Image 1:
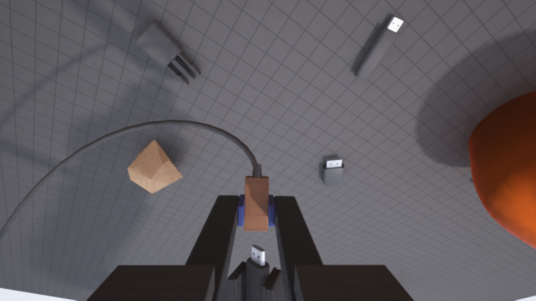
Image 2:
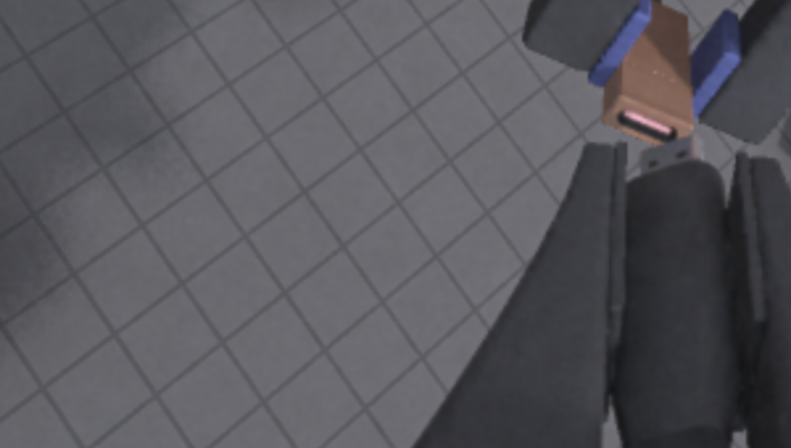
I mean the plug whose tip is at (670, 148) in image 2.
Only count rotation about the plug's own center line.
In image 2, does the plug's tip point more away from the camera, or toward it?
Away

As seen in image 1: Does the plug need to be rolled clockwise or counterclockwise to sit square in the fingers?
Counterclockwise

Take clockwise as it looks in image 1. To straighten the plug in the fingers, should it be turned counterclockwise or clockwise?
Counterclockwise
